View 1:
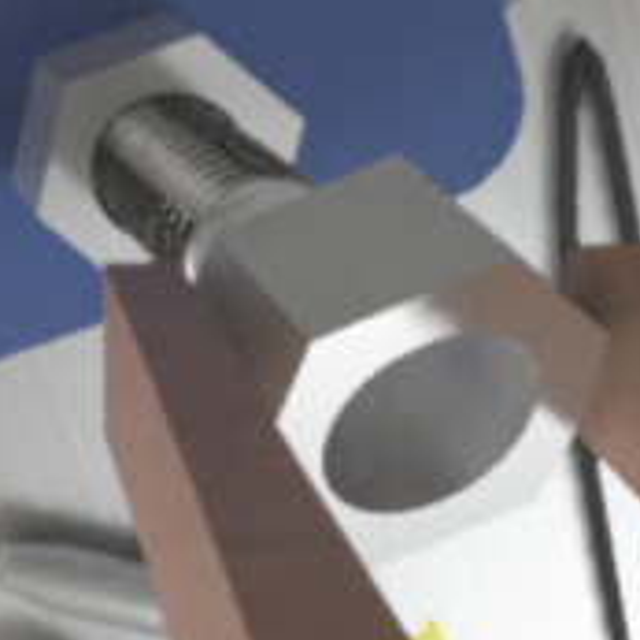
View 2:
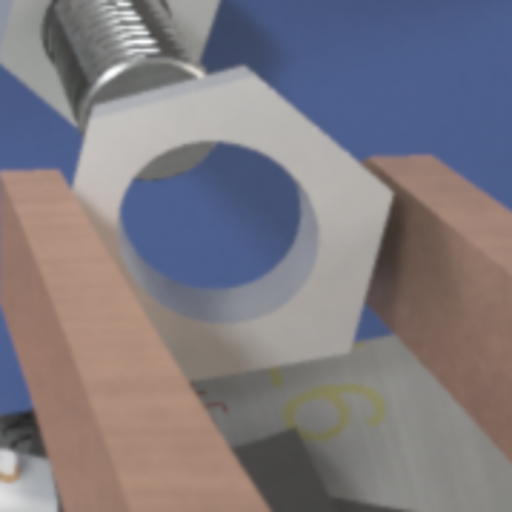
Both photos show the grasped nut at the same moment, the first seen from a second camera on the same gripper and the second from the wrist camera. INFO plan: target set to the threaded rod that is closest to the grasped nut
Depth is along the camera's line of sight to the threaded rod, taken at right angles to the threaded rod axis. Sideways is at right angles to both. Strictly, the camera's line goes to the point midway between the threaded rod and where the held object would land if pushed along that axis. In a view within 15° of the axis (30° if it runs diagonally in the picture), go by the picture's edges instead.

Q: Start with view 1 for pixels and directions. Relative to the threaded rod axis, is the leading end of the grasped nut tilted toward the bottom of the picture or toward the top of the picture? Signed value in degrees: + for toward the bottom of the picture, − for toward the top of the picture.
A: -16.7
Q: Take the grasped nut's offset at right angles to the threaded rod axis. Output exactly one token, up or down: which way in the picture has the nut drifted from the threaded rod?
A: up
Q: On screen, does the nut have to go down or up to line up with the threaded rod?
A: Down
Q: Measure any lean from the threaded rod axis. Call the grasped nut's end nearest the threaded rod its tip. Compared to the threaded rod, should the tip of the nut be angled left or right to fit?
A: Right.
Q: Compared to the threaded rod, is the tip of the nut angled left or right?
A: Left.
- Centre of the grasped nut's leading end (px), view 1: (324, 310)
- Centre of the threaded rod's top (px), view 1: (274, 262)
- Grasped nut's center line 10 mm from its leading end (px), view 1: (400, 393)
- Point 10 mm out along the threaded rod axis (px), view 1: (319, 302)
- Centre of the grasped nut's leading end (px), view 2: (207, 207)
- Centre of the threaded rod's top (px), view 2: (151, 121)
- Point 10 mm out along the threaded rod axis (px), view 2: (170, 160)
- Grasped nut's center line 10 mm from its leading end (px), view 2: (213, 225)
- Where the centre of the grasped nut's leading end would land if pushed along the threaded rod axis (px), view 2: (171, 137)
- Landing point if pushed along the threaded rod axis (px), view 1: (249, 243)
